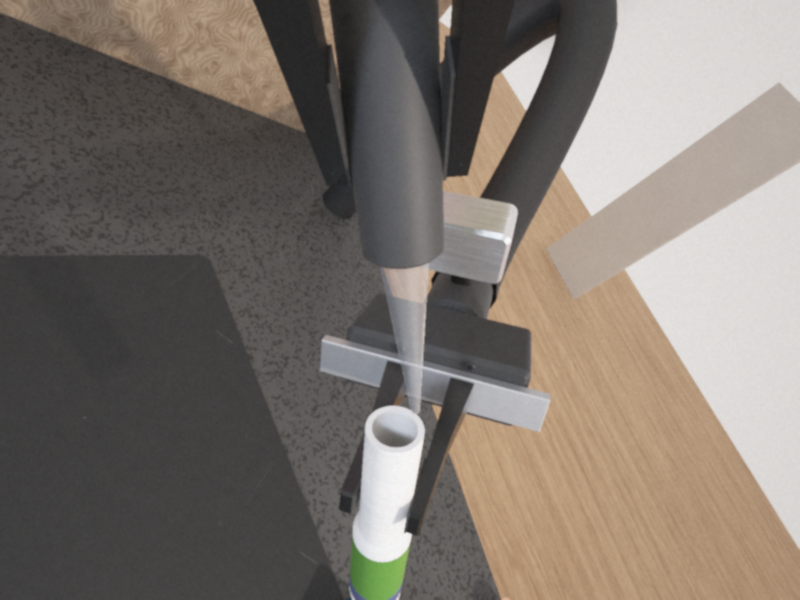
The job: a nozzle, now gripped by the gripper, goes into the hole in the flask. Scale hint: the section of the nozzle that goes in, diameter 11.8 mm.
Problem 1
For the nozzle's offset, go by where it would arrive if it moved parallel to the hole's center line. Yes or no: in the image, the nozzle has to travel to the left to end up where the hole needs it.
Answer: Yes
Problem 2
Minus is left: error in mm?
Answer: 5.2 mm
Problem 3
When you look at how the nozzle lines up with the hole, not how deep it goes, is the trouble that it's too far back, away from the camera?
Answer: No
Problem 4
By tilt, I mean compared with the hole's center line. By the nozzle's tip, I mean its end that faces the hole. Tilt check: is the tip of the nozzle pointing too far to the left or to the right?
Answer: right
